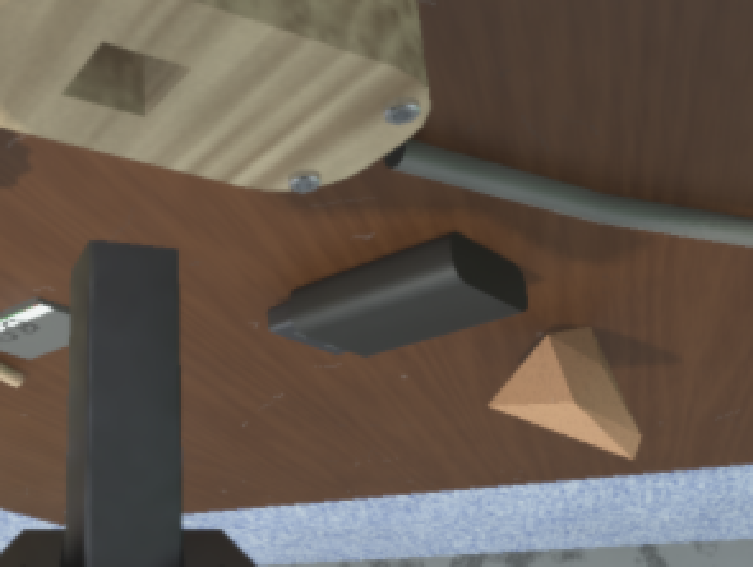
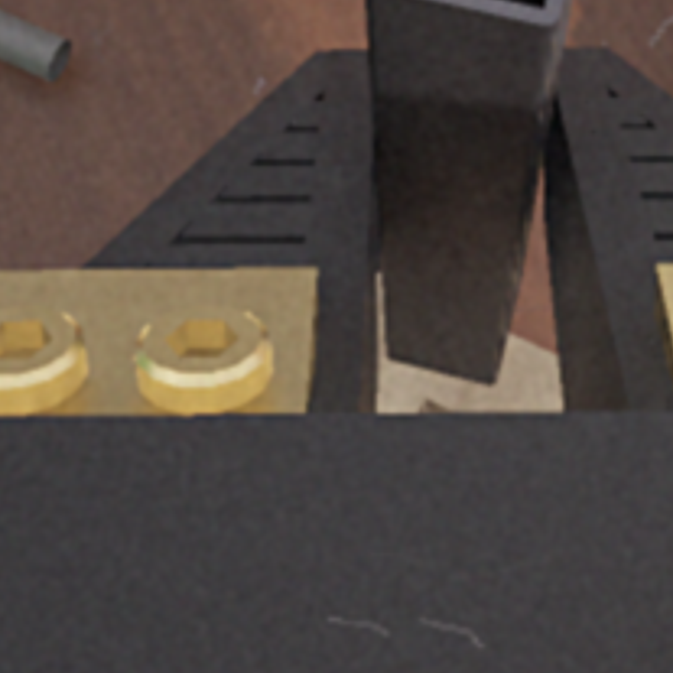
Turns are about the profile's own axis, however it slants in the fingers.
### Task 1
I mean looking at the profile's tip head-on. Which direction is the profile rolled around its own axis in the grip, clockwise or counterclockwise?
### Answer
counterclockwise

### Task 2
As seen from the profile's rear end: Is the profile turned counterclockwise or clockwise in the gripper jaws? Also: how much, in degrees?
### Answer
15° clockwise
